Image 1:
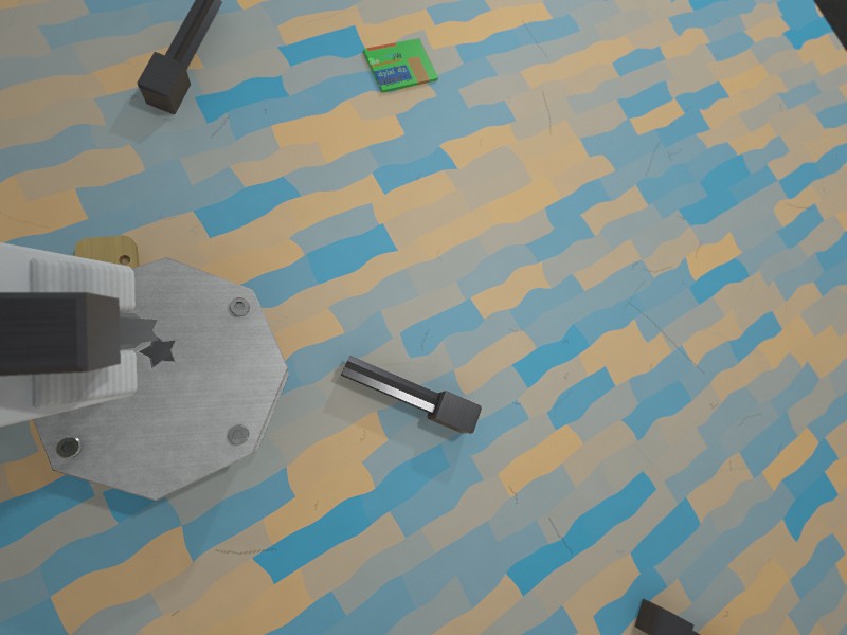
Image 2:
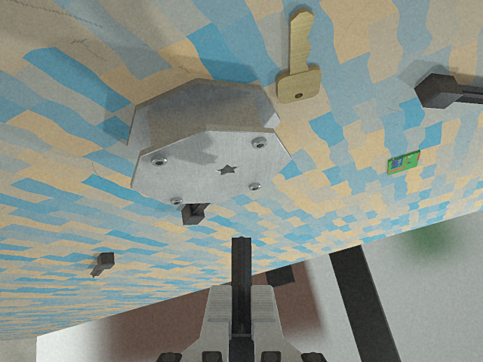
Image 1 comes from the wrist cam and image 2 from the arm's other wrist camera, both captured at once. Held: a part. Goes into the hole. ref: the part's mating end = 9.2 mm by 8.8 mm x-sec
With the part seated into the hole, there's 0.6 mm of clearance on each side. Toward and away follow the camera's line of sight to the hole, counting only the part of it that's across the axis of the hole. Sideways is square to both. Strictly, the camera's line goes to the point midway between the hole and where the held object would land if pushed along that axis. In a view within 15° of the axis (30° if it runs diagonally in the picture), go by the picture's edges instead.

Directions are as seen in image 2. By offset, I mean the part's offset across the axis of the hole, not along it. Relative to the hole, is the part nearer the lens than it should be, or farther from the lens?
Farther
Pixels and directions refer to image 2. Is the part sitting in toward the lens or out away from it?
out
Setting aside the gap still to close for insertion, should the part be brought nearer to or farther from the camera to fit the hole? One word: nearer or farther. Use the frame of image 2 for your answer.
nearer
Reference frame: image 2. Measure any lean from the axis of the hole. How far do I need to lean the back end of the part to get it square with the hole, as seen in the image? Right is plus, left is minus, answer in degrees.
11.7°
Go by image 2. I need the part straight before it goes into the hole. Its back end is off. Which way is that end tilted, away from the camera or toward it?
Away from the camera.
